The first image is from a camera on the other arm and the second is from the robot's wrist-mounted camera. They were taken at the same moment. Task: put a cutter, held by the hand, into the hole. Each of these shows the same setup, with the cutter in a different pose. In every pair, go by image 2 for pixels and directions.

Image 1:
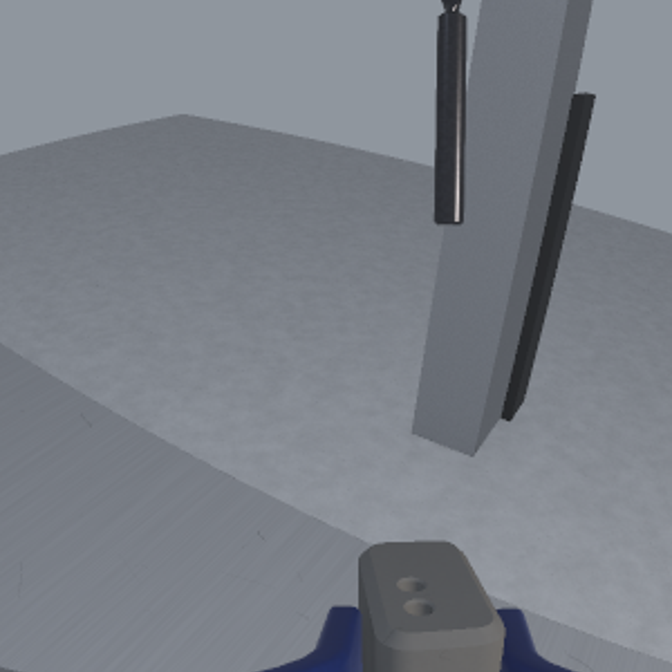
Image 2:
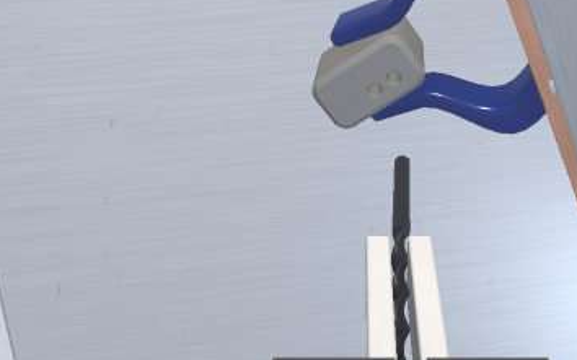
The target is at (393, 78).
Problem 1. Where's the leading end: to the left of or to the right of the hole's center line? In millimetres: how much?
2.7 mm right

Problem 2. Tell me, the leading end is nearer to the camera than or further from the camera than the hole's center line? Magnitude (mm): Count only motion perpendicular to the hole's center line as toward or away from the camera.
2.7 mm nearer

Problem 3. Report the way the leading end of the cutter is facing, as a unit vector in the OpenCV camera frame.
[0.06, -0.56, 0.83]

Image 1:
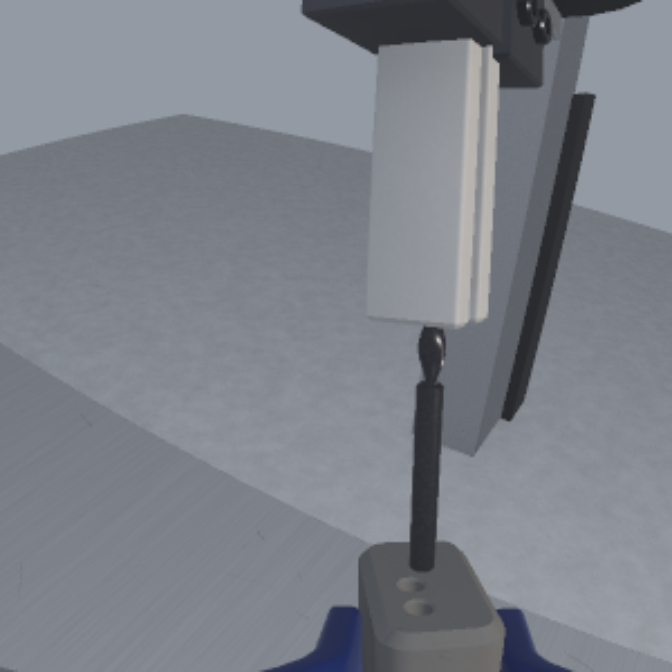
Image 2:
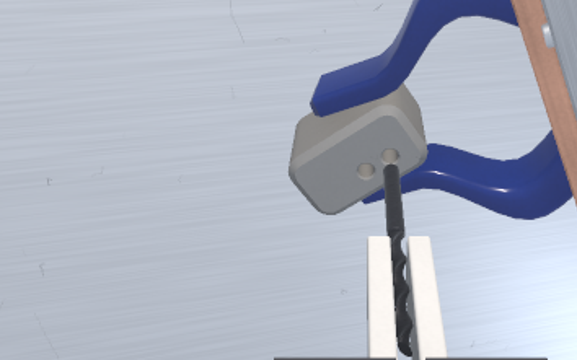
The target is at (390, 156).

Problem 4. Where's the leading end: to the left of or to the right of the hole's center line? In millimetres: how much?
0.0 mm

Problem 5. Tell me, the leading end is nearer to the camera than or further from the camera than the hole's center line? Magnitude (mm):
0.0 mm

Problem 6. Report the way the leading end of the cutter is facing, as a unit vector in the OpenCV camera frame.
[0.00, -0.50, 0.86]

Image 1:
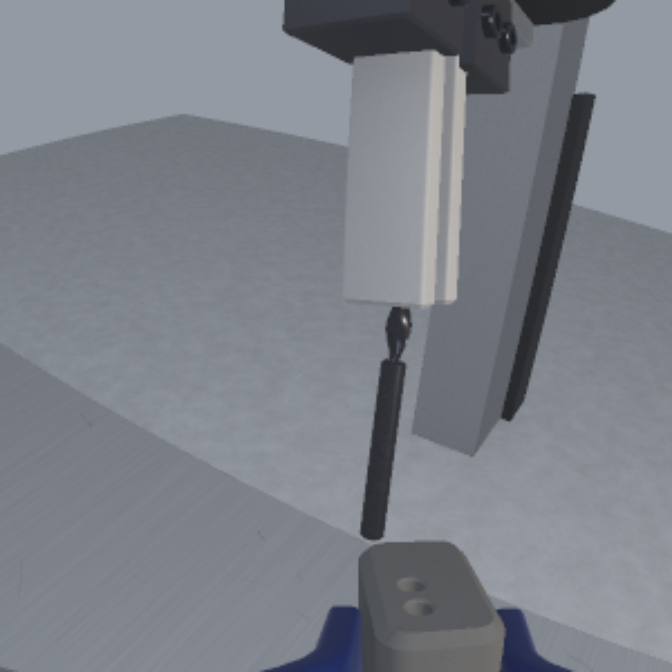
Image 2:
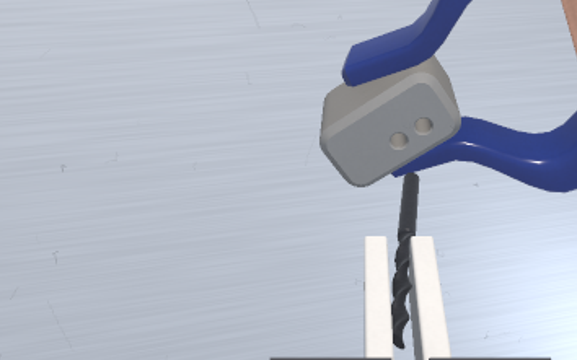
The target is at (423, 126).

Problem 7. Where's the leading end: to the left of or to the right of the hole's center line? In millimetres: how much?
4.5 mm left

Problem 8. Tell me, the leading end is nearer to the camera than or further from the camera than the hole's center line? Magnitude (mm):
8.8 mm further

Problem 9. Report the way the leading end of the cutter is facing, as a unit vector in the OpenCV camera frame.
[0.10, -0.45, 0.89]
